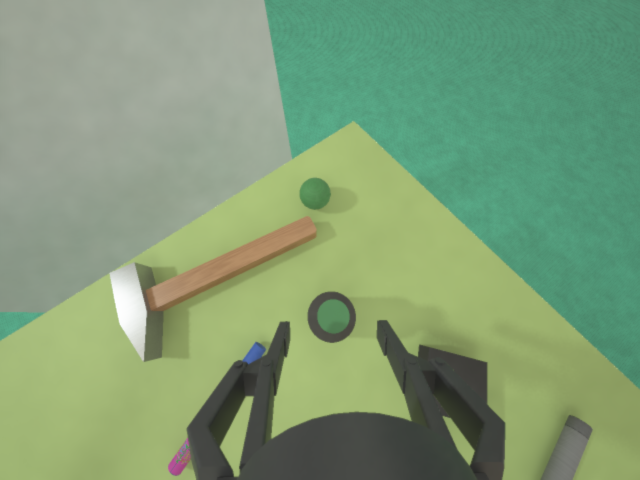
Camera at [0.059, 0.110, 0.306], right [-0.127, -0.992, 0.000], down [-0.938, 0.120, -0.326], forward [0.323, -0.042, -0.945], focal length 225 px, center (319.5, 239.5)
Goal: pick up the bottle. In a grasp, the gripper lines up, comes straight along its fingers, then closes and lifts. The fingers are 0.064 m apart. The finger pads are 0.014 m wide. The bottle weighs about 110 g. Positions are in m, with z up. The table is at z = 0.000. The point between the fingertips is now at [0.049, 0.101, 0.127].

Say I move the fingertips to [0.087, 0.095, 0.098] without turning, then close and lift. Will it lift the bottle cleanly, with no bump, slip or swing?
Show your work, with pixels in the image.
Open fingertips: [296, 284] and [366, 283]
Their height above the table: 0.098 m
Way in: clear.
Between the pads: nothing. They close 0.004 m to the side of it.
Answer: No.
